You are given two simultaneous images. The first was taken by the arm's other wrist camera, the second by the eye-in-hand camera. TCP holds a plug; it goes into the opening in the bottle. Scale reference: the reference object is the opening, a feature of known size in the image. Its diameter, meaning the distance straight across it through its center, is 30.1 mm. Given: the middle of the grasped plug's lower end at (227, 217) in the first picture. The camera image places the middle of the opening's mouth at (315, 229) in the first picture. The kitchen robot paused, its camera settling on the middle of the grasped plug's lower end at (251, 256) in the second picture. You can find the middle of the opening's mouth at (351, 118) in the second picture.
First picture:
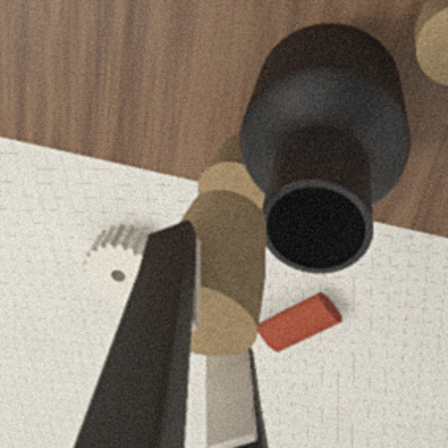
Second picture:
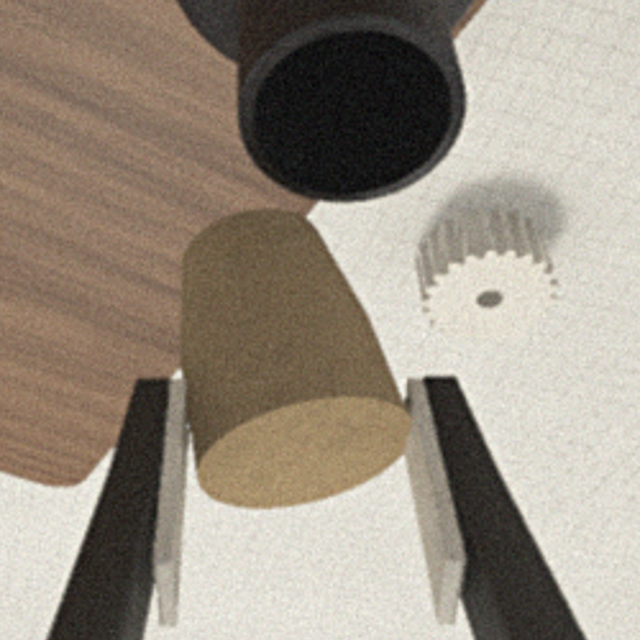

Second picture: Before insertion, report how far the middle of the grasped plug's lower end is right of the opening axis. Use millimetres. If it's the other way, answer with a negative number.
-17
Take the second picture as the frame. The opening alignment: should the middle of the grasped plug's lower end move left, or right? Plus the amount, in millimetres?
Right, 17 mm
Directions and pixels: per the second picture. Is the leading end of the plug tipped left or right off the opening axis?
Left
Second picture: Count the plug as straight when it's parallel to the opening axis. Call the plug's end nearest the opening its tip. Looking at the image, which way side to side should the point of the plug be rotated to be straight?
Right
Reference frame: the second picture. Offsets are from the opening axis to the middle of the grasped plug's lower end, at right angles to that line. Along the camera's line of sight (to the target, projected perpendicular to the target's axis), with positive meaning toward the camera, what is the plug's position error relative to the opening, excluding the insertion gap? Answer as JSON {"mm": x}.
{"mm": -21}
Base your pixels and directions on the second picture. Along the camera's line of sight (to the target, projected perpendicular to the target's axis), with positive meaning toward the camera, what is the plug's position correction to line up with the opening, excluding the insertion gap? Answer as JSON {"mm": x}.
{"mm": 21}
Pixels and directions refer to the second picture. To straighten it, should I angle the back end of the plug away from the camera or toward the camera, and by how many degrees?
Toward the camera, 9 degrees
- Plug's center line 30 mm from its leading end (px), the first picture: (203, 300)
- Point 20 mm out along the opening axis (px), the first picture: (311, 270)
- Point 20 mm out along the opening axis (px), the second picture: (362, 205)
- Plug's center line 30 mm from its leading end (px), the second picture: (294, 415)
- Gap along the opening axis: 7 mm
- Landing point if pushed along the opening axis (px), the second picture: (251, 226)
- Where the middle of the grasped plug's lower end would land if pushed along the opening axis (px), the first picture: (231, 204)
